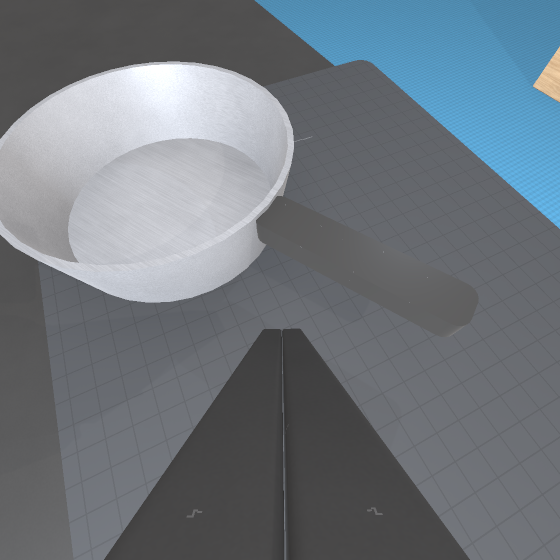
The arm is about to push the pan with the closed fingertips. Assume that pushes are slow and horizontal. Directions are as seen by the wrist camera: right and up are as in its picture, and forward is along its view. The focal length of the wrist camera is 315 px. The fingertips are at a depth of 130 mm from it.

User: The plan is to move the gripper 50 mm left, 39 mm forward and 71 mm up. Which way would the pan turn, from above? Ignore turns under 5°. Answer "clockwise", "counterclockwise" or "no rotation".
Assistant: no rotation

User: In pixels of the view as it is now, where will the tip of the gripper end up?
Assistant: (187, 193)

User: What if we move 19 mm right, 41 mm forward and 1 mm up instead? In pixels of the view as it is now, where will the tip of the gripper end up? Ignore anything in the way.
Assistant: (317, 324)

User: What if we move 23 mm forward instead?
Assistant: (282, 331)

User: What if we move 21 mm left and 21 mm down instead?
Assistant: (230, 390)

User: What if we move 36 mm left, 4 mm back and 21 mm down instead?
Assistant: (191, 394)

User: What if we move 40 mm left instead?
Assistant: (185, 340)
